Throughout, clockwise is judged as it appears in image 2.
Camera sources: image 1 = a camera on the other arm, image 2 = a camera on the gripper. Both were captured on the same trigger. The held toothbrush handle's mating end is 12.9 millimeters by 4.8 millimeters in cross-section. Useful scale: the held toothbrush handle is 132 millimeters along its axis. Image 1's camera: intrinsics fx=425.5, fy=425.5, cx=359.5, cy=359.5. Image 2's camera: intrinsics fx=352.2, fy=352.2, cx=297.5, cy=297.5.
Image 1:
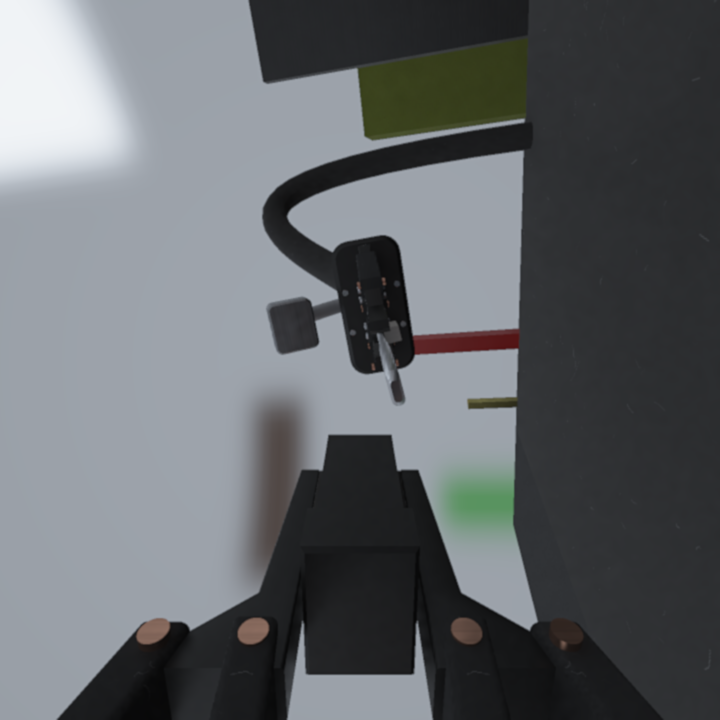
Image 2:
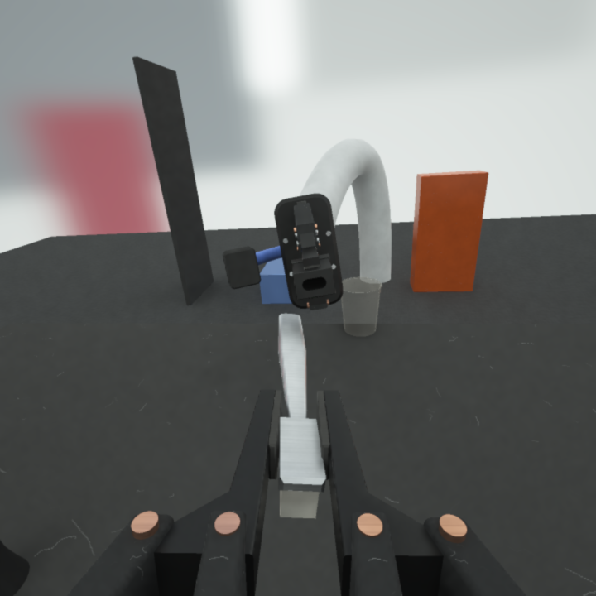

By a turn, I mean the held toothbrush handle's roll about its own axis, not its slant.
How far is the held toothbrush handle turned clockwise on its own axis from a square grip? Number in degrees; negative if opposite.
5

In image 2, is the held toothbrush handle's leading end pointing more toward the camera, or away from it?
Away
